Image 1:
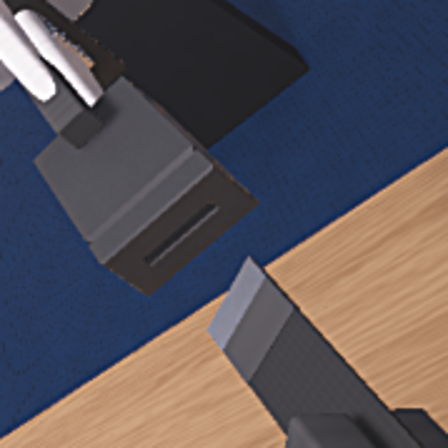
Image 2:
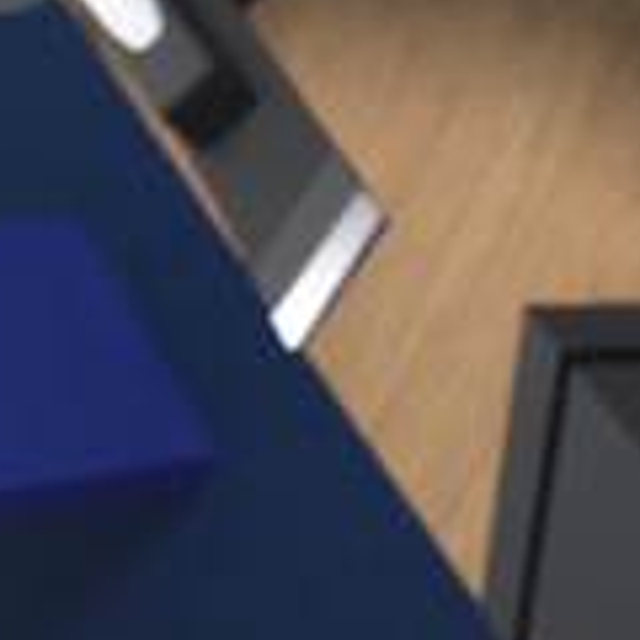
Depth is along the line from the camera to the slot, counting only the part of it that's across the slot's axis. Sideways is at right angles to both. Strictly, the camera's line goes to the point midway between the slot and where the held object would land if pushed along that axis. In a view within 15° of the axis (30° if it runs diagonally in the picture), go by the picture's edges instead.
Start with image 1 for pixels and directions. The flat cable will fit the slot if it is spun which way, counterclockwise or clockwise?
clockwise
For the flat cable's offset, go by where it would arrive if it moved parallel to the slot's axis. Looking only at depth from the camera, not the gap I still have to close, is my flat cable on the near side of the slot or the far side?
It's on the near side.
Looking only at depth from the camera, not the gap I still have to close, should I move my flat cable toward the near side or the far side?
Toward the far side.
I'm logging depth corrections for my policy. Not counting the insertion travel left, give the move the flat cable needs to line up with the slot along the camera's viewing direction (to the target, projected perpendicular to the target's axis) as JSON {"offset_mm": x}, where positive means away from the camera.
{"offset_mm": 9.1}
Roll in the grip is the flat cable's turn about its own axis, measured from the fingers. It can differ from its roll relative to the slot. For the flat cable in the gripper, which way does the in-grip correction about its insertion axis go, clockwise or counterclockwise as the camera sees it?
counterclockwise
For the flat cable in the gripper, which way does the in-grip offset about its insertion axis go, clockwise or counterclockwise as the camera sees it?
clockwise
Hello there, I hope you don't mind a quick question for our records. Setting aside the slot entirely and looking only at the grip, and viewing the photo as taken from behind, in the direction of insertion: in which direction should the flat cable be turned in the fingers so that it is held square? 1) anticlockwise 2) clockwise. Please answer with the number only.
1
